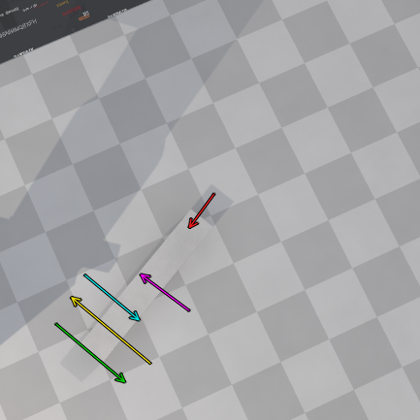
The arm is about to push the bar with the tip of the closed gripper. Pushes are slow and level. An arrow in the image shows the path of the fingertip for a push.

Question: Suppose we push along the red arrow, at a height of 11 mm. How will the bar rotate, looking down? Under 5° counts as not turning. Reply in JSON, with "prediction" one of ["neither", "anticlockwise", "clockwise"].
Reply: {"prediction": "neither"}
